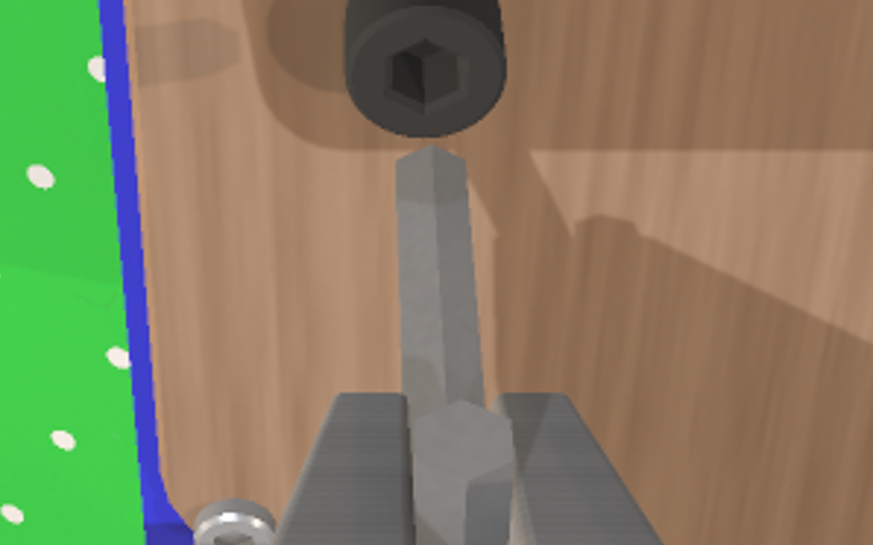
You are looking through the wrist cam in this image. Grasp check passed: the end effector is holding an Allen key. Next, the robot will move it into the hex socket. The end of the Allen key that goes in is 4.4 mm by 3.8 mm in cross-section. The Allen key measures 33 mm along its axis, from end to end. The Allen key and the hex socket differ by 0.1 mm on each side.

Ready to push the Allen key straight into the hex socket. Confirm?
Yes. It's lined up and straight, so push it straight in.
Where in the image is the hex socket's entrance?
(426, 77)
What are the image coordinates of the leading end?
(430, 172)
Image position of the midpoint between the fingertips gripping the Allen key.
(446, 489)
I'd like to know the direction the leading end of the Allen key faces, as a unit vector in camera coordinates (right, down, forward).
[0.00, -0.57, 0.82]
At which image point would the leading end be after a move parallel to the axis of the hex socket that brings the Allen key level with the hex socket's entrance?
(424, 76)
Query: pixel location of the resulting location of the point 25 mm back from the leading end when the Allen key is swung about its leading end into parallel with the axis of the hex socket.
(449, 515)
